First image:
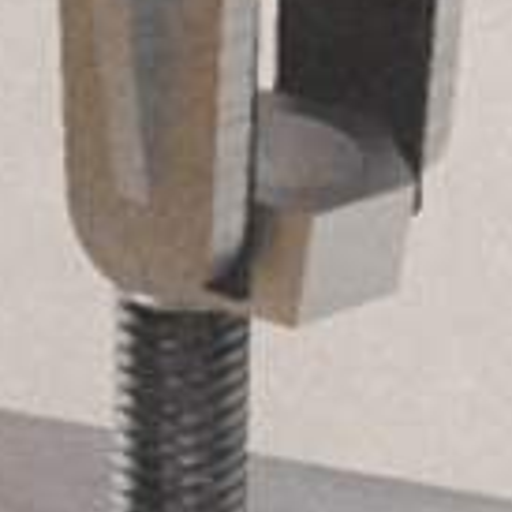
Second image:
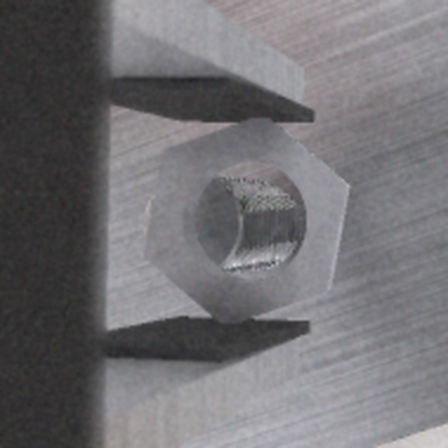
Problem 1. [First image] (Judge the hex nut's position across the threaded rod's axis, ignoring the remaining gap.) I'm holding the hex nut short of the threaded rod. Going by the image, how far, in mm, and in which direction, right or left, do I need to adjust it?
6.7 mm, left
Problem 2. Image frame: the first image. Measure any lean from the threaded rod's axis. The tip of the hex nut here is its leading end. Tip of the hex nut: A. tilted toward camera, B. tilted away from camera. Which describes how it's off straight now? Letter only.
B
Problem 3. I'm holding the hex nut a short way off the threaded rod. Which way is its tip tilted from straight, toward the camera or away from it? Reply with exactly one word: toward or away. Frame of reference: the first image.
away
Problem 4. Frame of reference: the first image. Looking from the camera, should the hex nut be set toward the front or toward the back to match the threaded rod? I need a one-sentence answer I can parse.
It should be set toward the back.
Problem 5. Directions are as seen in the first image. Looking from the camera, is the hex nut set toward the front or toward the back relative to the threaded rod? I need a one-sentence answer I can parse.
It is set toward the front.
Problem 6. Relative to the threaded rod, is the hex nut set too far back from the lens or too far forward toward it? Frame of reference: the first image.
Too far forward toward the lens, 4.3 mm.
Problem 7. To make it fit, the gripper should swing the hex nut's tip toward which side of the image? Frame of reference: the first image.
Right
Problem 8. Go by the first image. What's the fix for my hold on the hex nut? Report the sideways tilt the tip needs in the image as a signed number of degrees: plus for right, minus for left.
6°
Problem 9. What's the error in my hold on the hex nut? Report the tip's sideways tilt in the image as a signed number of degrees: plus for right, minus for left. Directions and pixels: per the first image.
-6°
